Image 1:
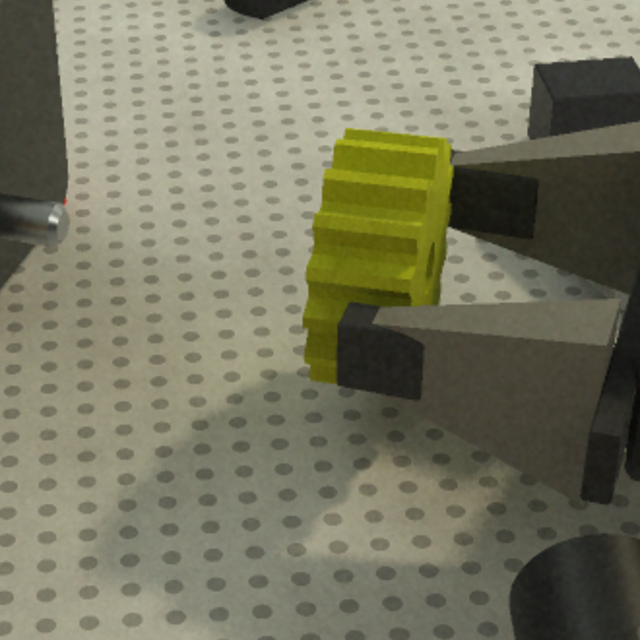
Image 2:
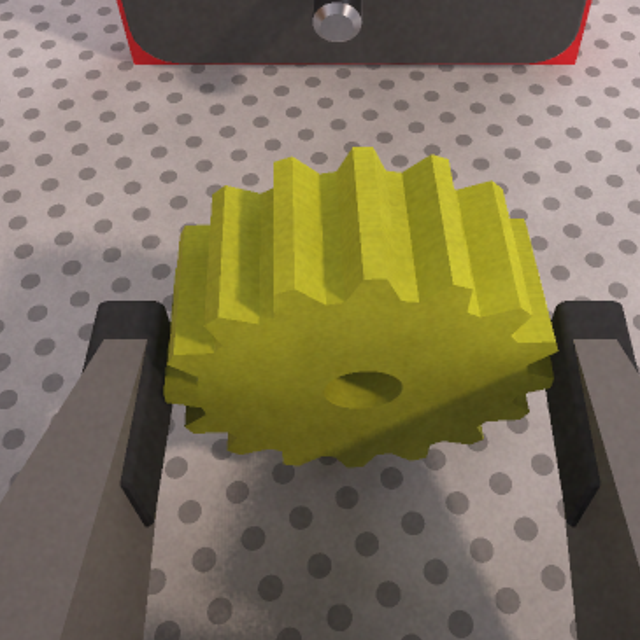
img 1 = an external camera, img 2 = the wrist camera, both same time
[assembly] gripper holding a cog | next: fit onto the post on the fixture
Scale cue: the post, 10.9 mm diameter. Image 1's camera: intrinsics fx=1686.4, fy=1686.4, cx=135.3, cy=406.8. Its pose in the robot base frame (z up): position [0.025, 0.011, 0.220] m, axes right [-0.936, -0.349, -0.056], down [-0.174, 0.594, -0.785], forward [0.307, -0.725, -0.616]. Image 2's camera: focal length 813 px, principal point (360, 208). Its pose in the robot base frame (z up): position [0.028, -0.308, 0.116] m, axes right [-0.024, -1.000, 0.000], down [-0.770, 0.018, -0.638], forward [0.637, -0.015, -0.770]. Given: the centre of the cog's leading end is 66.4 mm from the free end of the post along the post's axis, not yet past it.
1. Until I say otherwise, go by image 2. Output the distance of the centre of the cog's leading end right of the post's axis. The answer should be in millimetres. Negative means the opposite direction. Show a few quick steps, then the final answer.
Leading end at (353, 268), post at (337, 27)
Gap along the axis ≈ 66.4 mm
Pushed straight on, it lands at (355, 22)
Its miss has a component of 18.2 px right
Scale that way ≈ 4.52 px/mm
Offset = 18.2 / 4.52 = 4.0 mm
Answer: 4.0
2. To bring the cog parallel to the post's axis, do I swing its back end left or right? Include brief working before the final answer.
Leading end at (353, 268)
20 mm back along its center line: (362, 375)
If it were straight, that would be at (353, 375)
The difference has a component of 8.8 px right
At about 6.55 px/mm, that's 8.8 / 6.55 = 1.3 mm
Its back end leans asin(1.3 / 20) = 4° that way, so its leading end points left
Answer: left
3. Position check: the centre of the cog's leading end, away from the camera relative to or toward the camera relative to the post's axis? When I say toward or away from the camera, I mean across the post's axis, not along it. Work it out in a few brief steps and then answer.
Image 2: leading end at (353, 268), post at (337, 27)
Image 1: leading end at (332, 256), post at (63, 226)
Let g be the gap along the axis, d the offset away from image 2's camera, and s the offset to the right in image 2
s ≈ 4.0 mm
In image 2 it looks 39.5 mm out along the axis: 0.61 g + 0.79 d - 0.01 s = 39.5
In image 1 it looks 62.4 mm out along the axis: 0.92 g + 0.21 d + 0.32 s = 62.4
Solving: g = 66.8 mm, d = -1.5 mm
Answer: toward
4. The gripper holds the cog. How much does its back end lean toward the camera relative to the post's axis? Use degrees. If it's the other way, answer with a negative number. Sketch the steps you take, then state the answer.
Leading end at (353, 268)
20 mm back along its center line: (362, 375)
If it were straight, that would be at (353, 375)
The difference has a component of 0.1 px toward the camera
At about 3.13 px/mm, that's 0.1 / 3.13 = 0.0 mm
Its back end leans asin(0.0 / 20) = 0° that way
Answer: 0
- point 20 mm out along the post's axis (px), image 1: (139, 239)
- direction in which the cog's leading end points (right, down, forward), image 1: [-0.95, -0.15, 0.28]
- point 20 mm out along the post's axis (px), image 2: (335, 88)
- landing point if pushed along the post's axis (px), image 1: (69, 212)
